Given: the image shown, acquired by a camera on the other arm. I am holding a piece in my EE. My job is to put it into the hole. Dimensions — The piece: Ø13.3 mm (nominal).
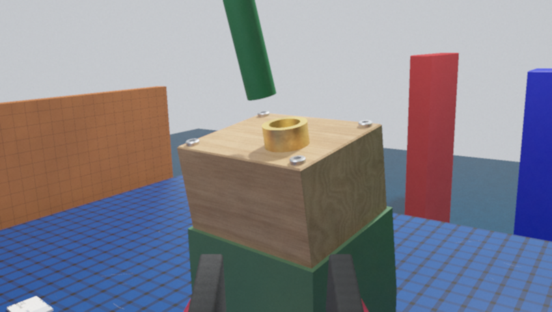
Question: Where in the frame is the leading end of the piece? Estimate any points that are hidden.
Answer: (261, 96)

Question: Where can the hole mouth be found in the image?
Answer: (284, 123)

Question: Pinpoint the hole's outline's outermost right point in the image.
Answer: (300, 121)

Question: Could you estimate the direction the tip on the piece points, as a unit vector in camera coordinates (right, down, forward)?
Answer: [0.22, 0.93, 0.28]

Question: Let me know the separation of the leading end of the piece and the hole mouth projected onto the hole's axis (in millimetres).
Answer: 11

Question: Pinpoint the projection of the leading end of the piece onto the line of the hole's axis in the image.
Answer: (281, 98)

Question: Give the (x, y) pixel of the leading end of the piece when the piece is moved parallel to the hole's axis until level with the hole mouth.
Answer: (265, 120)

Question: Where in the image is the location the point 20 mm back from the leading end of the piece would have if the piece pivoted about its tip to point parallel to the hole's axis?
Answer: (255, 50)

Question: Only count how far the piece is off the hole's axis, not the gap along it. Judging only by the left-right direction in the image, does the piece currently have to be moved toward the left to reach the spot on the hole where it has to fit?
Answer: No

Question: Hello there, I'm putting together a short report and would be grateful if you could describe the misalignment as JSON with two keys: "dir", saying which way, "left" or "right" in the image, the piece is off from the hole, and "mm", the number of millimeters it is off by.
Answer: {"dir": "left", "mm": 8}

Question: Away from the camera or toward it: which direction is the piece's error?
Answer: Away from the camera.

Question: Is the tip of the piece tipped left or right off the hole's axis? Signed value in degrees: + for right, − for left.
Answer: 6

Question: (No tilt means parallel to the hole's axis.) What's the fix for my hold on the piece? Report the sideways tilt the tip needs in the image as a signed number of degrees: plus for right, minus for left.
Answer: -6°
